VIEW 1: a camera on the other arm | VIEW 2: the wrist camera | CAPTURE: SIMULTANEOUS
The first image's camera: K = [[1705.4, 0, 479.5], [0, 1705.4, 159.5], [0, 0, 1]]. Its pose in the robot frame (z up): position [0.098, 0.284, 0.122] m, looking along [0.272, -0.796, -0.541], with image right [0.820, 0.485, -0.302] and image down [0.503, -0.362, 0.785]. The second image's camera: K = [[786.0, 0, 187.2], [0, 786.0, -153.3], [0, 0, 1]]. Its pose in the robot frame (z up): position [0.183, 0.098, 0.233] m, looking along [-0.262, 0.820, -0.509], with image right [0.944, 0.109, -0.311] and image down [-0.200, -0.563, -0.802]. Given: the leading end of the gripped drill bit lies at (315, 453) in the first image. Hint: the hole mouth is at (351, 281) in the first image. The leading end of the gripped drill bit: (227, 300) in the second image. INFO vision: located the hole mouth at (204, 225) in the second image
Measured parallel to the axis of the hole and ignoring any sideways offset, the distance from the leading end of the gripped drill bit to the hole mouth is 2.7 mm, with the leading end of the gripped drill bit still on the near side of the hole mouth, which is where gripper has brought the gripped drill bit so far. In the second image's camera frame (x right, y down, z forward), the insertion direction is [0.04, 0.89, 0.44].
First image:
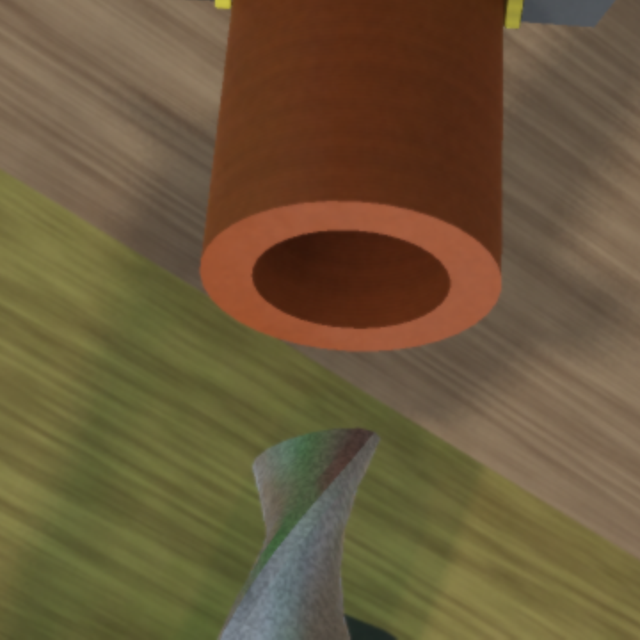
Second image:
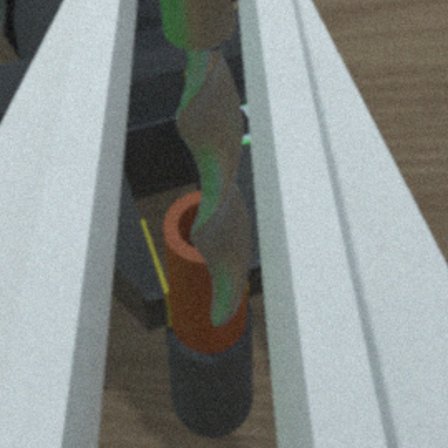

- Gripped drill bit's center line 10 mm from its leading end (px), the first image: (298, 591)
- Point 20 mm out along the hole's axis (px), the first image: (330, 601)
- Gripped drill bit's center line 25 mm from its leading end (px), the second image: (218, 214)
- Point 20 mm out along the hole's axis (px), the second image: (201, 161)
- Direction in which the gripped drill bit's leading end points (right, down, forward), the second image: [0.09, 0.89, 0.44]
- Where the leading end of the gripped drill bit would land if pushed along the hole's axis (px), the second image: (227, 308)
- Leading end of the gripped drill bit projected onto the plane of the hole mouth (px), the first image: (317, 418)

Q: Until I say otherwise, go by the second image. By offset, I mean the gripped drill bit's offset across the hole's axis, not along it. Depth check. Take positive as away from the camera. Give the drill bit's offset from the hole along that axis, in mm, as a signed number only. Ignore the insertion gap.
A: -19.4

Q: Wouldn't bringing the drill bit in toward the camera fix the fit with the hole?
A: No

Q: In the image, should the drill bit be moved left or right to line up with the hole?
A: Left

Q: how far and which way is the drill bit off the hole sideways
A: 4.2 mm right

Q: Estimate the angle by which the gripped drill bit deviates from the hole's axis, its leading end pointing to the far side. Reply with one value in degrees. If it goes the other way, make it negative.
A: 0

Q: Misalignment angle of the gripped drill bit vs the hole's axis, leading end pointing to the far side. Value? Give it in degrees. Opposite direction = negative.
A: 0

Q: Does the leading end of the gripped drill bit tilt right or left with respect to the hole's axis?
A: Right

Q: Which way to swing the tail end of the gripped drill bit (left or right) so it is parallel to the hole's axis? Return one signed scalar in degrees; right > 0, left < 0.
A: 3

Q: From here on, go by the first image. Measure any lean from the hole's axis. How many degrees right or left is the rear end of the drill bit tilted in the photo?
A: 2° left.
